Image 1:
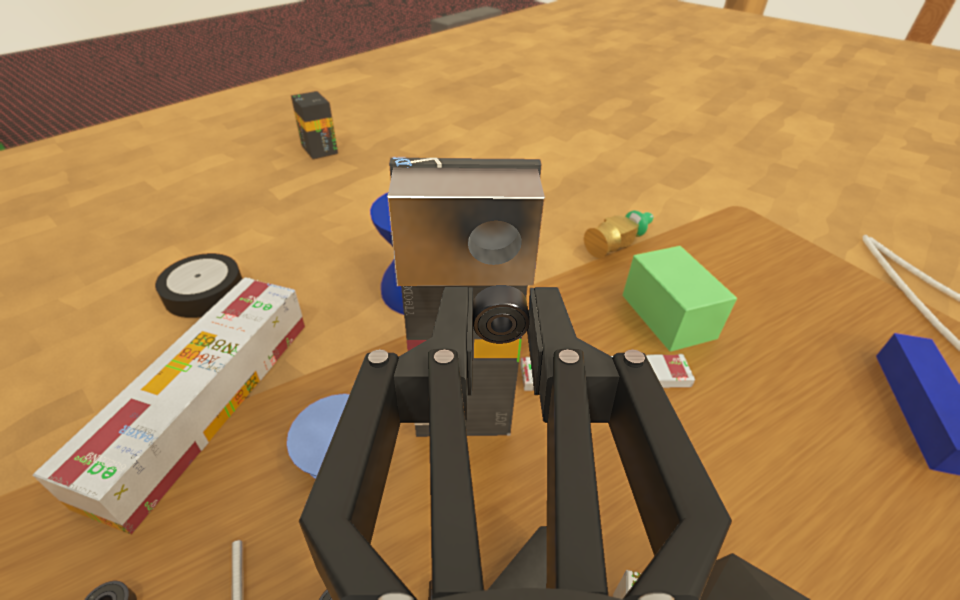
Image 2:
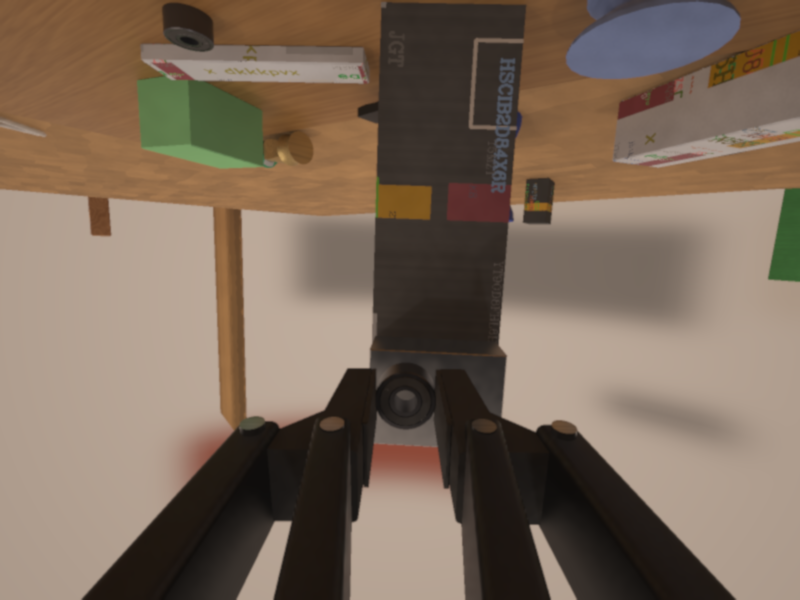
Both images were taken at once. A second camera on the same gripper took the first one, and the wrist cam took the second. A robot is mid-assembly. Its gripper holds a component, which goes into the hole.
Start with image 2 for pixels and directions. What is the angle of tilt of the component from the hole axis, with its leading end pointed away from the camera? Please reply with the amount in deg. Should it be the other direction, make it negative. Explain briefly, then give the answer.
If it were straight, the component would be seen about 22° from end-on
It's seen about 22° from end-on
Its back end leans 22 - 22 = 0°
Final answer: 0
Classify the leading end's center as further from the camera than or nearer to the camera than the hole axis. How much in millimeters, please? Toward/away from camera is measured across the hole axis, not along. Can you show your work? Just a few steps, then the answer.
Image 2: leading end at [406, 389], hole at [408, 401]
Image 1: leading end at [499, 305], hole at [494, 243]
Let g be the gap along the axis, d the offset away from image 2's camera, and s the offset to the right in image 2
s ≈ -1.1 mm
In image 2 it looks -3.1 mm out along the axis: 0.4 g + 0.91 d + 0.01 s = -3.1
In image 1 it looks 18.5 mm out along the axis: 0.58 g - 0.81 d - 0.1 s = 18.5
Solving: g = 16.7 mm, d = -10.7 mm
Final answer: 10.7 mm nearer
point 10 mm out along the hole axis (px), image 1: [496, 263]
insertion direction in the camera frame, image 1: [-0.03, -0.66, 0.75]
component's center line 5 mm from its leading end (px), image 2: [405, 396]
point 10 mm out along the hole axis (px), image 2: [408, 414]
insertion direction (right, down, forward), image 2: [0.04, -0.15, 0.99]
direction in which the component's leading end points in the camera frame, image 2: [0.04, -0.15, 0.99]
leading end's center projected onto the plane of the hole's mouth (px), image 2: [407, 370]
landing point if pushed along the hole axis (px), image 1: [496, 270]
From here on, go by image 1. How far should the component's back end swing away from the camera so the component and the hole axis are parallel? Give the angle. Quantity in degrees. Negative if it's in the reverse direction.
0
